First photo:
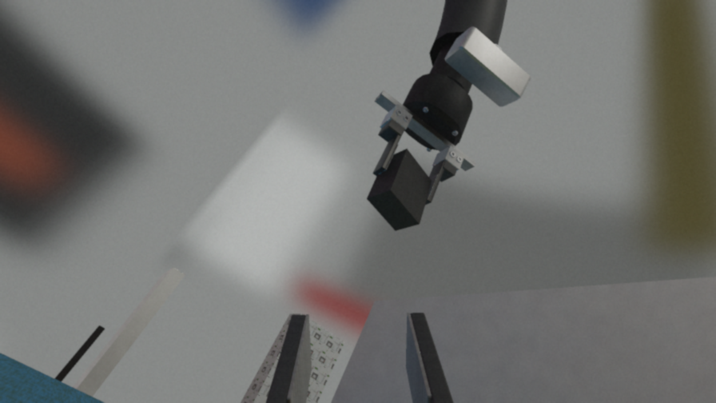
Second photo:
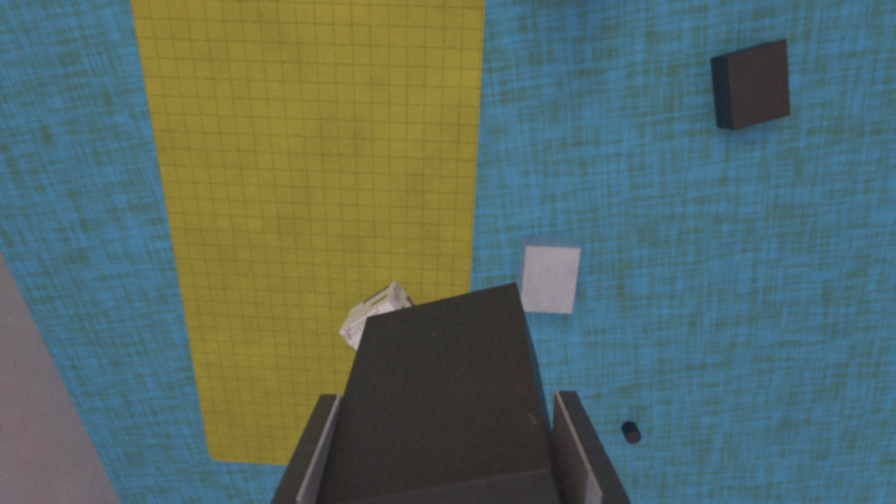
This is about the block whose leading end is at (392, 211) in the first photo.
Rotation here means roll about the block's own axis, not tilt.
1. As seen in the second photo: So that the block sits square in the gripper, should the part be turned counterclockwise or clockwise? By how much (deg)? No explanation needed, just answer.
clockwise, 16 degrees
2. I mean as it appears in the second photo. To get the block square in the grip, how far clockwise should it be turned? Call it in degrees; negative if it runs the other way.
16
